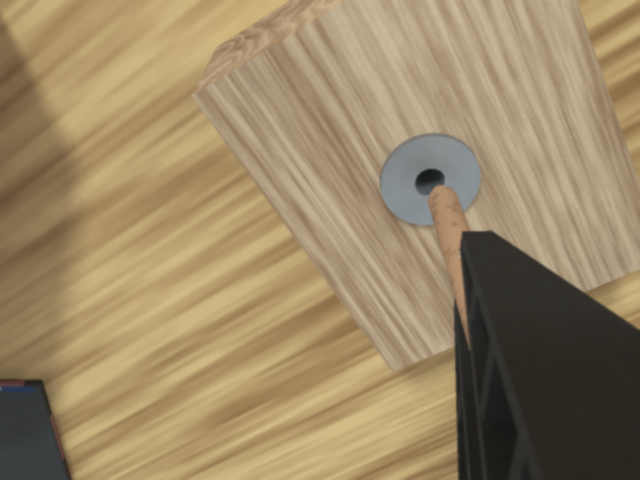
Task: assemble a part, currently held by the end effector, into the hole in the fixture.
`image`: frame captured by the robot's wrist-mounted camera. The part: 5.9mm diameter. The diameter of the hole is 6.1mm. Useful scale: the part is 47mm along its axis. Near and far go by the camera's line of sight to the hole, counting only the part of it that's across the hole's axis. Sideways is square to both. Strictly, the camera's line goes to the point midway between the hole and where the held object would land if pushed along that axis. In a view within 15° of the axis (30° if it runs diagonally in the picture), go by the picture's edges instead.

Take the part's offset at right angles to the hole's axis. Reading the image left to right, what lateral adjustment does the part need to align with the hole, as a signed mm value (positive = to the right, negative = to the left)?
-1.2 mm
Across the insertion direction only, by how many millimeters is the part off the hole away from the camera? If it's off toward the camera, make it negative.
+1.1 mm
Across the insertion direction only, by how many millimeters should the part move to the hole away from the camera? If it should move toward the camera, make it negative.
-1.1 mm
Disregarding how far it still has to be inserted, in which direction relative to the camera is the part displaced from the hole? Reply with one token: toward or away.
away
